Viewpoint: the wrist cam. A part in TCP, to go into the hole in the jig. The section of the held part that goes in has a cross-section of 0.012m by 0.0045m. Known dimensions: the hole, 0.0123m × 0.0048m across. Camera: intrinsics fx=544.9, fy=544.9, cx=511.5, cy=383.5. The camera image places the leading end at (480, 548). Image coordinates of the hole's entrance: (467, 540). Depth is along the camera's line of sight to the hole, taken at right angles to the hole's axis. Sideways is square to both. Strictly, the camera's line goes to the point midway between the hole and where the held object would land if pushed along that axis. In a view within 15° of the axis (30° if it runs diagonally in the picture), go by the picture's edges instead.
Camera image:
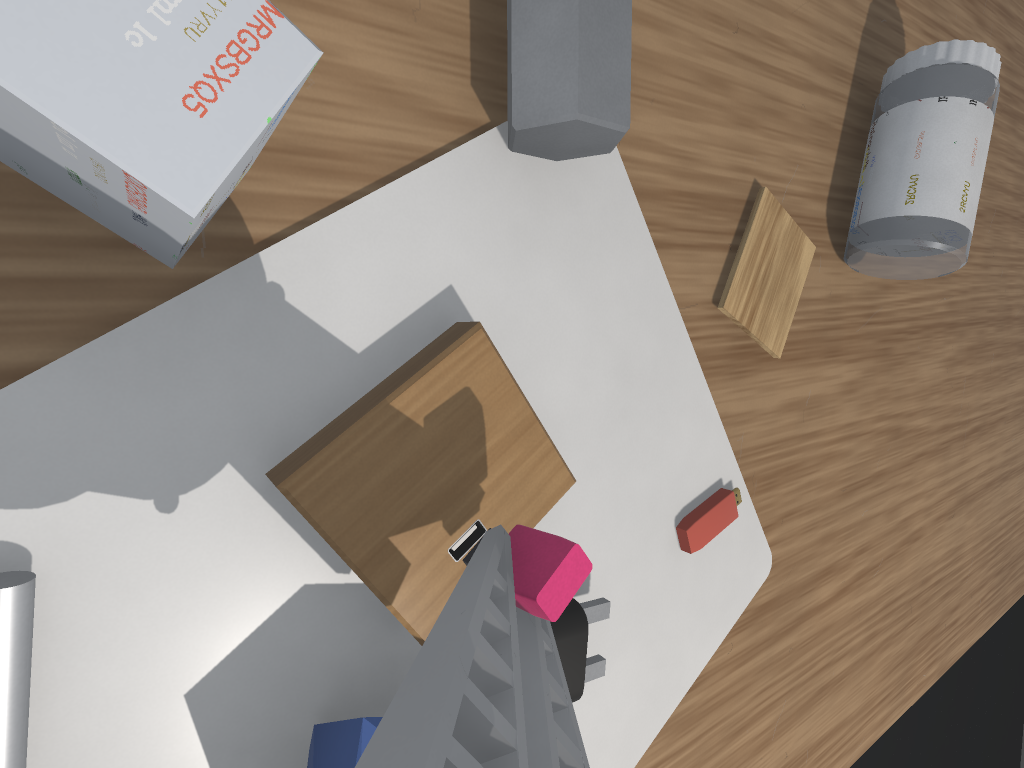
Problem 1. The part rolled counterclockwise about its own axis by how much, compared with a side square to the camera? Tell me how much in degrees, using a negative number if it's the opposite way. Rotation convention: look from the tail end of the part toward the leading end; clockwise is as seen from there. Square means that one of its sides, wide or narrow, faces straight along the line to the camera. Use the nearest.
-25

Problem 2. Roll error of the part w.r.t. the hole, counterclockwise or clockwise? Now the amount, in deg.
0°

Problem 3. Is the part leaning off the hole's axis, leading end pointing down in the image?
yes

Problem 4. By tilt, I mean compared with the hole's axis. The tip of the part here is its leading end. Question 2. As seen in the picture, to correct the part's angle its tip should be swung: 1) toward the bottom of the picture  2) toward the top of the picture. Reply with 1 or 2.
2

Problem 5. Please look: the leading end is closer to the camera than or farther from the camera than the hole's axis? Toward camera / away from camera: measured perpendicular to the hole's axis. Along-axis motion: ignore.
closer

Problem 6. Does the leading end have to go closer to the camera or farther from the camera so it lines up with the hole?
farther
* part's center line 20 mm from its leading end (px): (524, 566)
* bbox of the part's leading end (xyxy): [461, 527, 497, 571]
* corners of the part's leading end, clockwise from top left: (489, 527), (497, 538), (470, 571), (461, 560)
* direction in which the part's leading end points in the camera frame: [-0.60, 0.02, 0.80]
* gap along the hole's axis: 9 mm
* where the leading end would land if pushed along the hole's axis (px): (465, 539)
